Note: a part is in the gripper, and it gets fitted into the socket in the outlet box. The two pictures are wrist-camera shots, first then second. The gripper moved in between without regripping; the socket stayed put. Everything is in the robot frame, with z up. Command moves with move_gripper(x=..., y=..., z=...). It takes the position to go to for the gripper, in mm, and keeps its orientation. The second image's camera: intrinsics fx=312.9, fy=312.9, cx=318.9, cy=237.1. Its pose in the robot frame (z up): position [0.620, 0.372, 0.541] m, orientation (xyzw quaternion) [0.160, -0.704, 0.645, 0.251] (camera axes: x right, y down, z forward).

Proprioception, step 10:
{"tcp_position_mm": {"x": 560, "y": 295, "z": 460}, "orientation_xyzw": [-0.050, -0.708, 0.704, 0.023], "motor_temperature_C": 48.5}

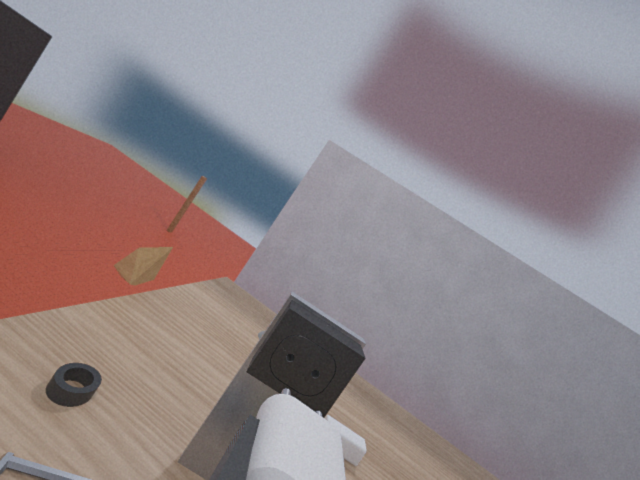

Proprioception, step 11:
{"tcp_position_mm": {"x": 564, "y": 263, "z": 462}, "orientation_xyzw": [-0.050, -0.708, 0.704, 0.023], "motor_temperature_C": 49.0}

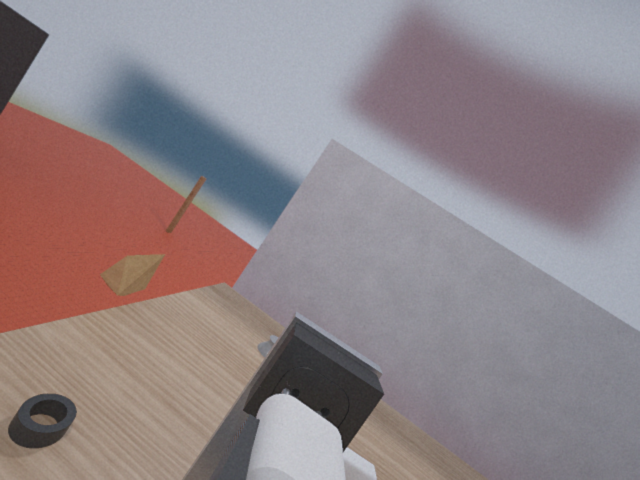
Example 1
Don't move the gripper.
move_gripper(x=564, y=263, z=462)
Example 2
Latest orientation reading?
[-0.050, -0.708, 0.704, 0.023]
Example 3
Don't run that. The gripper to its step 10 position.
move_gripper(x=560, y=295, z=460)
